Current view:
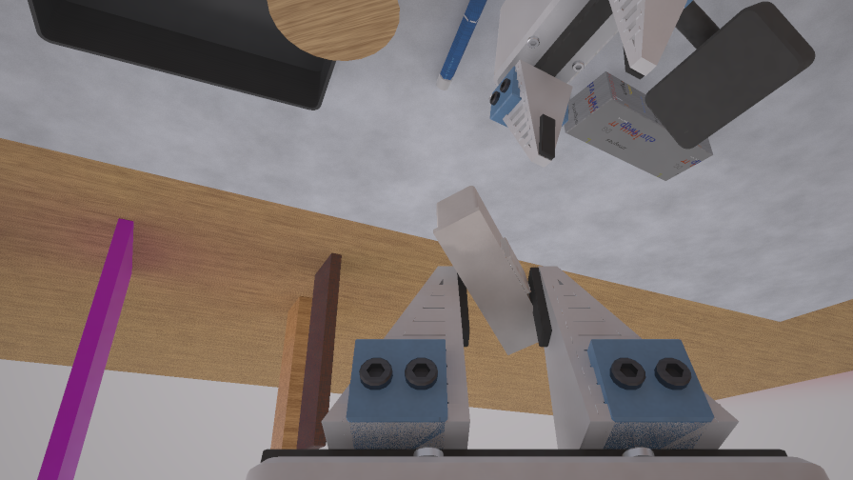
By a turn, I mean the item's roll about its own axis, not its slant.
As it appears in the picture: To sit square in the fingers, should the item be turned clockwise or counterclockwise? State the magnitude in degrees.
Clockwise, 29°

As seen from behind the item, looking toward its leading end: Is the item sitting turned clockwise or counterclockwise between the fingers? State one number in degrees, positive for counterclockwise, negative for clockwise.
29
